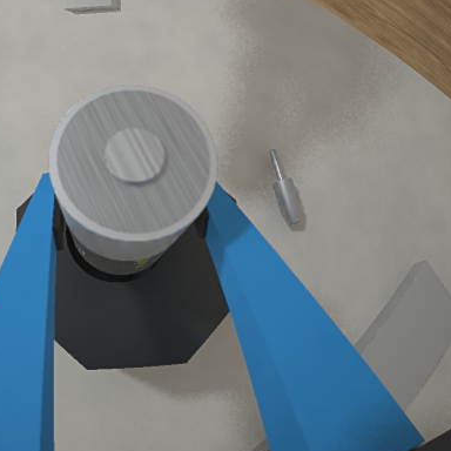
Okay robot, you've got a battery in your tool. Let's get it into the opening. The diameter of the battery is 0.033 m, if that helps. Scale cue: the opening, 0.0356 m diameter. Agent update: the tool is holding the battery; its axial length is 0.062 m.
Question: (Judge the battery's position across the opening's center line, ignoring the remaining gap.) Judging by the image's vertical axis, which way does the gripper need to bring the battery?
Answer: Down
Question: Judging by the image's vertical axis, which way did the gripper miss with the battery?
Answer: Up
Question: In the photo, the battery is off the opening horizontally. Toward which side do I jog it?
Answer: The left side
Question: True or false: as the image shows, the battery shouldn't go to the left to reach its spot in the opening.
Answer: False
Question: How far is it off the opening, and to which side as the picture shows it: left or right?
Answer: 1.2 mm to the right
